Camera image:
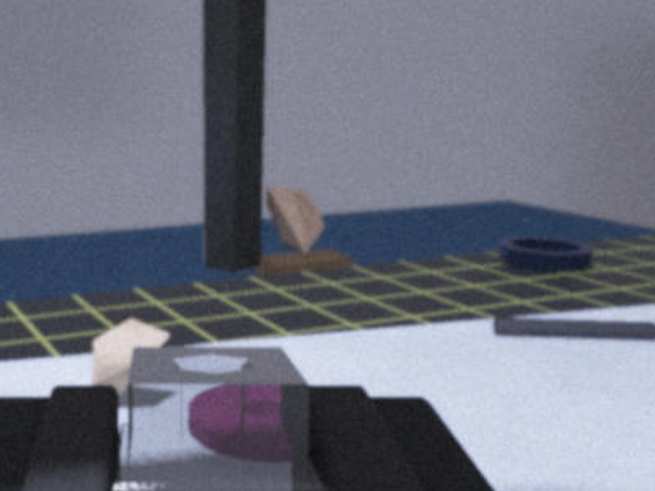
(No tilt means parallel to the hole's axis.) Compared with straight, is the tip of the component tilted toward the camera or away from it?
The tip is tilted 16° away from the camera.
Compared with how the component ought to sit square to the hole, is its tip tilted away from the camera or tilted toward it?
Away from the camera
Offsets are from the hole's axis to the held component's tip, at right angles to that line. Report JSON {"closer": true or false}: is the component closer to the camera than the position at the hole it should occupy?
{"closer": false}
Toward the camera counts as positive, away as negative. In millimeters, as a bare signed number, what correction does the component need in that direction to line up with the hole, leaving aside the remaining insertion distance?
2.0
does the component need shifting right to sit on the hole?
no
